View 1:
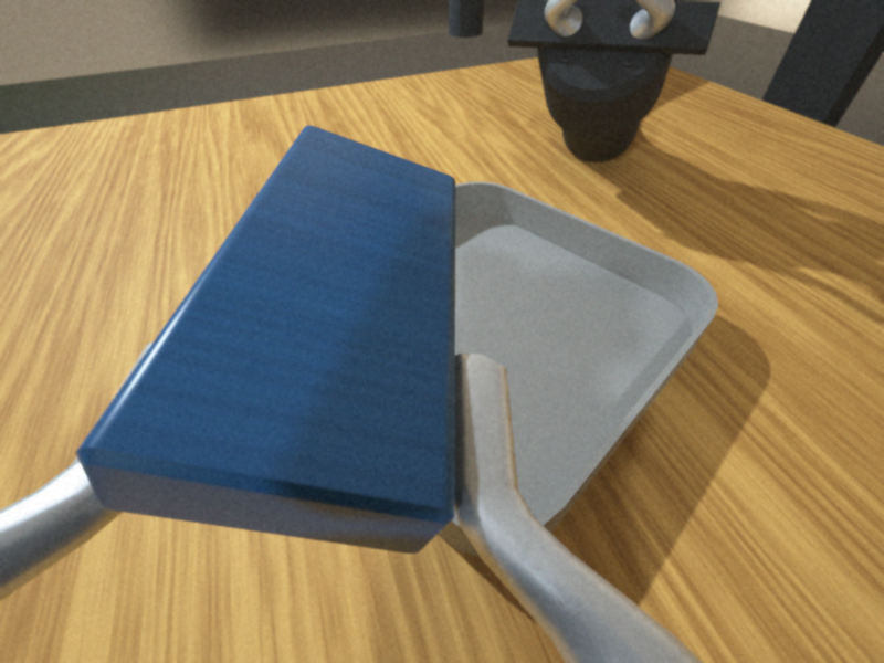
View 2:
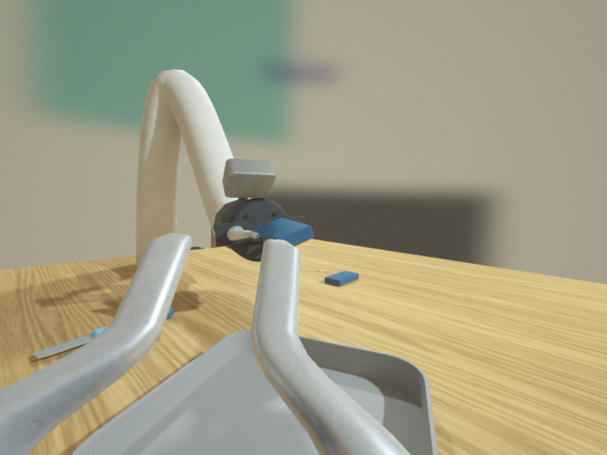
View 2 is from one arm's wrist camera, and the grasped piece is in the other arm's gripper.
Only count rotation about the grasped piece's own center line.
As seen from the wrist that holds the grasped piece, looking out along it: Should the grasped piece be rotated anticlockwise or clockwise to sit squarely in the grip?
Anticlockwise
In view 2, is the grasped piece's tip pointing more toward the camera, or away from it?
Toward
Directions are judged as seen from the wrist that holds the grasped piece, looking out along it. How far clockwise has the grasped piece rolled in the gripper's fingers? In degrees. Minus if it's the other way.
16
